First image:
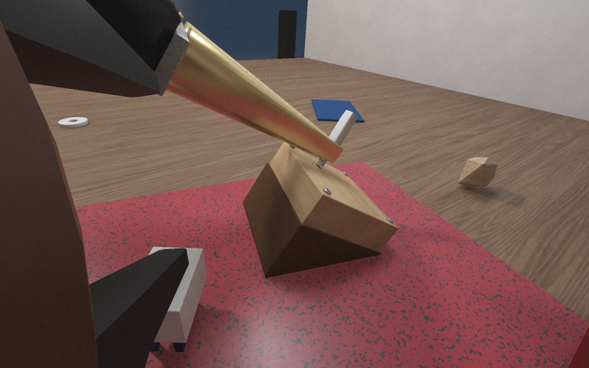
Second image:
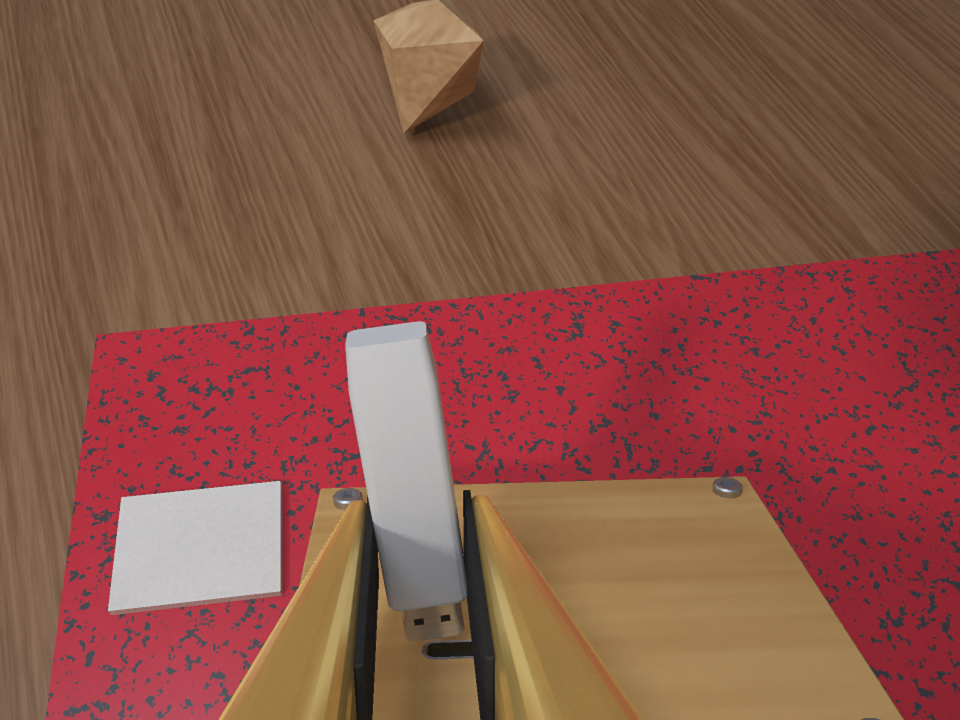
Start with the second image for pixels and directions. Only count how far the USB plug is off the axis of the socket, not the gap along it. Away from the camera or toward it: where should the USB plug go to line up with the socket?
Toward it
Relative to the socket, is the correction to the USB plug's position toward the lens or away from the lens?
Toward the lens
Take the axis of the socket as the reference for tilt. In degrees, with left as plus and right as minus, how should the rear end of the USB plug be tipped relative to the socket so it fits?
-6°
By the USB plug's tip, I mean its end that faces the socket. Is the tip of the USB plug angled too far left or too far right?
Too far right
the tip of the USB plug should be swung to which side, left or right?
left
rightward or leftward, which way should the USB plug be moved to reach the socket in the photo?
rightward
